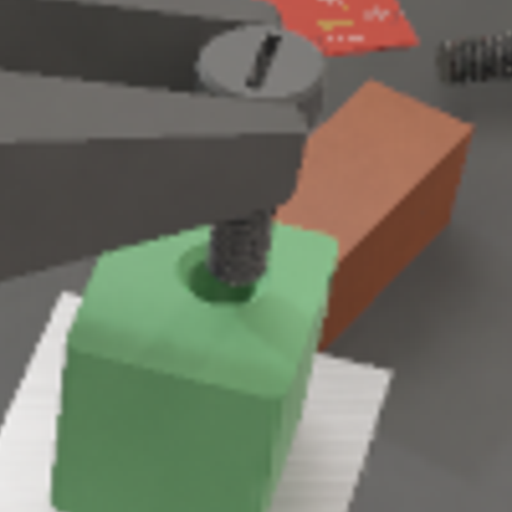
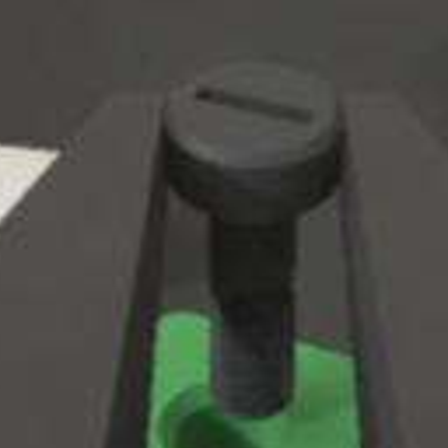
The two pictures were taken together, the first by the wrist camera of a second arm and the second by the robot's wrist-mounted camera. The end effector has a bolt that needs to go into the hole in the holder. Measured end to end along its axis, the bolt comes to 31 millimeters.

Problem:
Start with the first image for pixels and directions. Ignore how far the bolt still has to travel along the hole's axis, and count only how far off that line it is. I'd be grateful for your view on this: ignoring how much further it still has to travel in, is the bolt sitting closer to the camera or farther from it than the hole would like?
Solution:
closer
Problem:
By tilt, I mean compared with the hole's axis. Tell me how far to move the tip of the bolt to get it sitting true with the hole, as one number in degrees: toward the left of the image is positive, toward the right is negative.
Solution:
2°
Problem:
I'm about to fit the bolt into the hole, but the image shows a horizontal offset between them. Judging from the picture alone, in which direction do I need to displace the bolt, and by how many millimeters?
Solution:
Left, 1 mm.
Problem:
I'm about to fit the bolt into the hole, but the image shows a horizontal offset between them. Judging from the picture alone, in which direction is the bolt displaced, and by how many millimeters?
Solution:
Right, 1 mm.
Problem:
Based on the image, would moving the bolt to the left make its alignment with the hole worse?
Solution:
No
